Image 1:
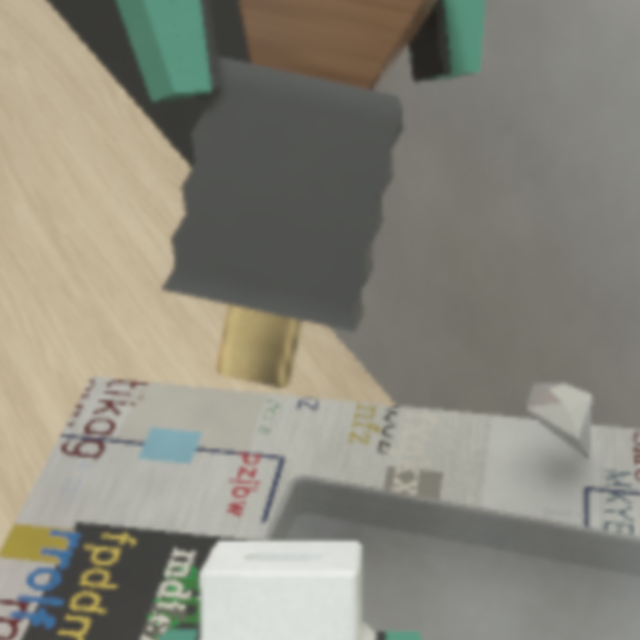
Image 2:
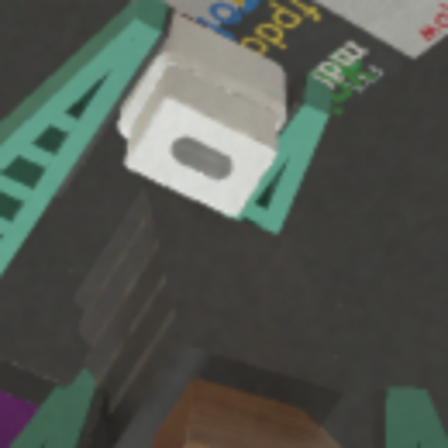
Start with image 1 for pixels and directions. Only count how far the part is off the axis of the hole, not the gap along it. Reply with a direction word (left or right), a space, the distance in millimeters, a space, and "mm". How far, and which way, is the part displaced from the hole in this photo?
left 3.3 mm

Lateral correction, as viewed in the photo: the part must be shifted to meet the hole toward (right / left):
Right

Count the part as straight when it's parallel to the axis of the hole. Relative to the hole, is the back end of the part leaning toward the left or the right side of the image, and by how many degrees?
Toward the right side, 12 degrees

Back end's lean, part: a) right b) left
a

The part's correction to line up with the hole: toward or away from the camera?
Toward

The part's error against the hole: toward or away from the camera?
Away

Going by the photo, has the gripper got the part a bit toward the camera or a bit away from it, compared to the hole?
A bit away from the camera, 0.9 mm.

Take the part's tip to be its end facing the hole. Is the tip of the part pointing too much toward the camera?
No
